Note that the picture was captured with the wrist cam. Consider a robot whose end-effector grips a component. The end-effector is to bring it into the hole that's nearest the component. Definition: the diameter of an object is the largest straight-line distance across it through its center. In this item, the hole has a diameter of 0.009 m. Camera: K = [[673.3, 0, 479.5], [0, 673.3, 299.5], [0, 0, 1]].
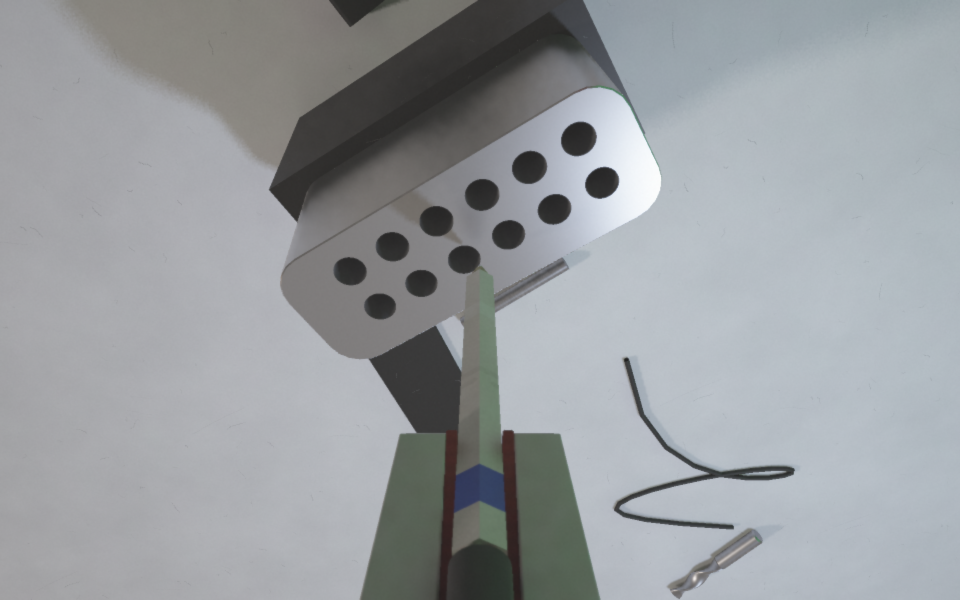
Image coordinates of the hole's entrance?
[464, 259]
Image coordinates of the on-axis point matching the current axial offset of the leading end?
[465, 272]
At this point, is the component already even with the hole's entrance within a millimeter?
No
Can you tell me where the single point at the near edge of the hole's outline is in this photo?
[462, 245]
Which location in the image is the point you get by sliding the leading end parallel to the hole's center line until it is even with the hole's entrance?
[478, 253]
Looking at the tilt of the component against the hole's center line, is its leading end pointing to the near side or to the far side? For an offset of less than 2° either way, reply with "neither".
Far side
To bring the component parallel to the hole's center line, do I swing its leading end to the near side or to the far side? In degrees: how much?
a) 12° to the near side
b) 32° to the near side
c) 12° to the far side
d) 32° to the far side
a
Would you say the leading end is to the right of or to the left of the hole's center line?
Right
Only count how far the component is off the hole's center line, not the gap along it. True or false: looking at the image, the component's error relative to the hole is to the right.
True
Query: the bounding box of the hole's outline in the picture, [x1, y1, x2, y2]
[447, 245, 480, 273]
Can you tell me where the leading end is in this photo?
[479, 266]
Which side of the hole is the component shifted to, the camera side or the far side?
The camera side, 1.5 mm.
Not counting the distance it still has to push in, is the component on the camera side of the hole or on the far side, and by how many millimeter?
On the camera side, 1.5 mm.
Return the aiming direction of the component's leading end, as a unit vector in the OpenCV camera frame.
[0.00, -0.38, 0.92]
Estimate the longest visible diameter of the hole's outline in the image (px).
33
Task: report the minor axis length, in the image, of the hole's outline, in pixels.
28
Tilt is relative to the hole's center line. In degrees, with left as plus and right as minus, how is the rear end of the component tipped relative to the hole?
+3°
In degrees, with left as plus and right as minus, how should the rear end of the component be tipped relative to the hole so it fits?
-3°
